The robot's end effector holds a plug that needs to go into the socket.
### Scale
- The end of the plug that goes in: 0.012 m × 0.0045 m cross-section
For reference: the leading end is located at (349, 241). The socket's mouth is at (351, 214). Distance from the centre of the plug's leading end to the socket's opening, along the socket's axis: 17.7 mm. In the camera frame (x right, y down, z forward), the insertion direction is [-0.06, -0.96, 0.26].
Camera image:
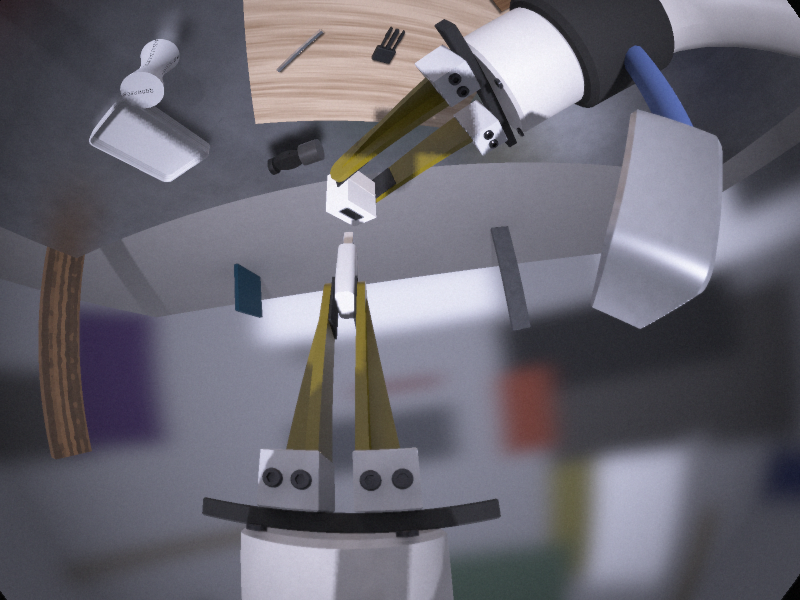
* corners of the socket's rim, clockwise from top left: (339, 211), (347, 207), (363, 217), (355, 220)
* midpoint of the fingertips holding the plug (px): (346, 287)
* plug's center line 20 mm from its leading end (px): (348, 270)
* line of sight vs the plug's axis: 40 deg
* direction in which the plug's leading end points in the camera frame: [-0.06, -0.76, 0.64]
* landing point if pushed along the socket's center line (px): (349, 210)
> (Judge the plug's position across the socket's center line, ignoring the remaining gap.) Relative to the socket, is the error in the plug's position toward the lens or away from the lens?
Toward the lens
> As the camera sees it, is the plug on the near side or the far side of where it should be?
the near side
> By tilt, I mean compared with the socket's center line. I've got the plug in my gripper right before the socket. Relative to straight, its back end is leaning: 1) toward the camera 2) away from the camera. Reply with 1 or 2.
1
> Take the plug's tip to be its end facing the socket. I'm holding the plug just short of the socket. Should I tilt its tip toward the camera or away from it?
Toward the camera.
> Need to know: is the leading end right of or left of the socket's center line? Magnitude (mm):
1 mm left
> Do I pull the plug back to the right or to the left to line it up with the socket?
right
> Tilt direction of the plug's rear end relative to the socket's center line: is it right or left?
left
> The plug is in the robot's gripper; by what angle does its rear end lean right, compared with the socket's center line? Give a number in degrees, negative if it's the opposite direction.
-3
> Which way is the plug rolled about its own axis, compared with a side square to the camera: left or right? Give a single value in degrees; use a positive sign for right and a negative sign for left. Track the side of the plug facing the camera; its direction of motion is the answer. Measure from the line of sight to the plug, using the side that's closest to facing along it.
-9
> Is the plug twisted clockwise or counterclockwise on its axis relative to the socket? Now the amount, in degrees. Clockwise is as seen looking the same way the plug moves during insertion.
36 deg clockwise
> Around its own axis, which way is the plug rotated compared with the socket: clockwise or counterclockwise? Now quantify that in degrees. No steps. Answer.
36 deg clockwise
